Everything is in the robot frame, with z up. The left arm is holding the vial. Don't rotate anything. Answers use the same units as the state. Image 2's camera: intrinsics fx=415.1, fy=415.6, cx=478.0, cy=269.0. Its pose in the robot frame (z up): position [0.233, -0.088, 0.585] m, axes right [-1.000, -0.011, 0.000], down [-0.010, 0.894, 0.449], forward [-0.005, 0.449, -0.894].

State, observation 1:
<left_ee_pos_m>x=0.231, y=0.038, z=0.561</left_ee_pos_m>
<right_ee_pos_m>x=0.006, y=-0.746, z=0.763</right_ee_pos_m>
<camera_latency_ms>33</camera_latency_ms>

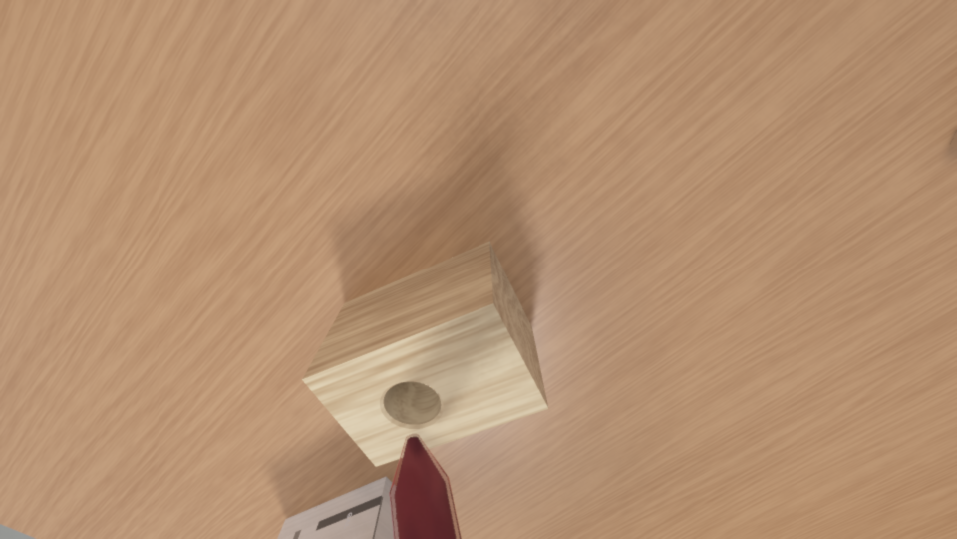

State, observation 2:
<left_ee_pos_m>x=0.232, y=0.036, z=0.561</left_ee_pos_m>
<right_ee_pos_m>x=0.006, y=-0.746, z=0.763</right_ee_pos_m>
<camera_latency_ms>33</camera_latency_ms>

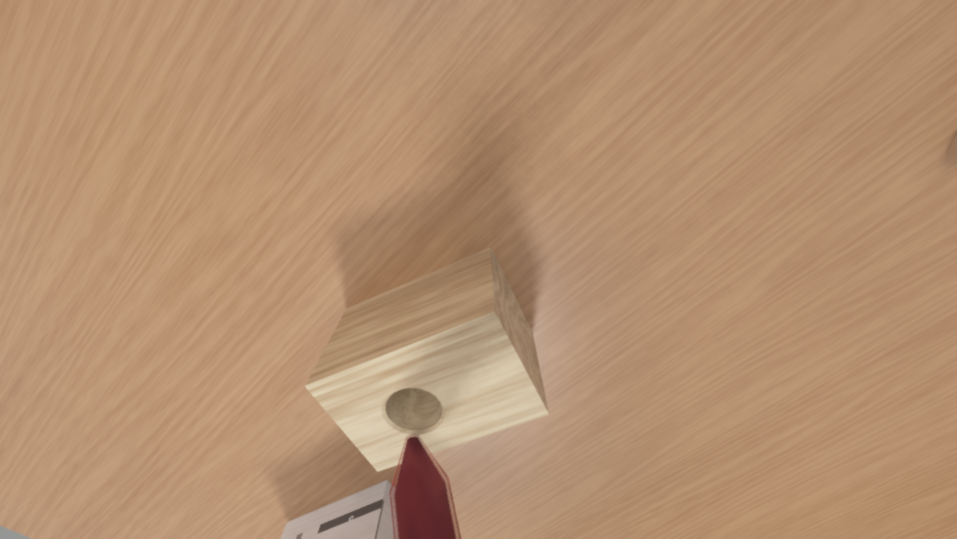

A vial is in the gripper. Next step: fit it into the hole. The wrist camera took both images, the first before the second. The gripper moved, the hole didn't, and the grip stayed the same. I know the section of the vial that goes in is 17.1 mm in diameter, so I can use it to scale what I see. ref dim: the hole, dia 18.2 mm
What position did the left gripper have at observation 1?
x=0.231, y=0.038, z=0.561
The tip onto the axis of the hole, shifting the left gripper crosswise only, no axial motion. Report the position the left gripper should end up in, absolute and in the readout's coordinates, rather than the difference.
x=0.232, y=0.030, z=0.561
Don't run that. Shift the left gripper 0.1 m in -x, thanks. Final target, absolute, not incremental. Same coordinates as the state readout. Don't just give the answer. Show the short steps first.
Now at x=0.232, y=0.036, z=0.561
Move by x=-0.100, y=0.000, z=0.000
x: 0.232 - 0.100 = 0.132
y: 0.036 + 0.000 = 0.036
z: 0.561 + 0.000 = 0.561
Final answer: x=0.132, y=0.036, z=0.561
